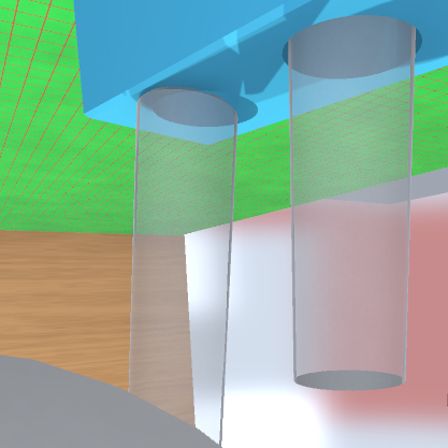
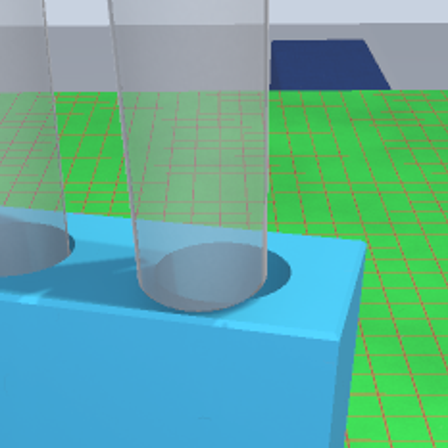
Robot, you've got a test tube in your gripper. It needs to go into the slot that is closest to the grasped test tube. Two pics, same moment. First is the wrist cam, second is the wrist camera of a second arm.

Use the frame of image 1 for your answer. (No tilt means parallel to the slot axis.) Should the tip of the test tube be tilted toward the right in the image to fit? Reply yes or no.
no
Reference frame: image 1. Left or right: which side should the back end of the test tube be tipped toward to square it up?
Right
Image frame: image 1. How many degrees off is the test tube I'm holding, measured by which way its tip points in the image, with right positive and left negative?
5°
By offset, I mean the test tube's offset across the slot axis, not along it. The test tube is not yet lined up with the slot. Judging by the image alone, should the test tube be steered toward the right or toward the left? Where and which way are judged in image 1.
Toward the right
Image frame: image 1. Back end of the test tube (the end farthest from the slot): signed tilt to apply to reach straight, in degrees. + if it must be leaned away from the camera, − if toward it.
5°
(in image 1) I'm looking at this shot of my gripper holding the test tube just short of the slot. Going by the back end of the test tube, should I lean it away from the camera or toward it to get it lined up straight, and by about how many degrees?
Away from the camera, 5°
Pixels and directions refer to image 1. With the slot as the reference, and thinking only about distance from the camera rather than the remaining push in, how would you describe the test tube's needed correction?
Further from the camera
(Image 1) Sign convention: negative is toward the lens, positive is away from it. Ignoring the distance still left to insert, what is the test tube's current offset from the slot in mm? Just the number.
-6
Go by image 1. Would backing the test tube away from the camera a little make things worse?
No
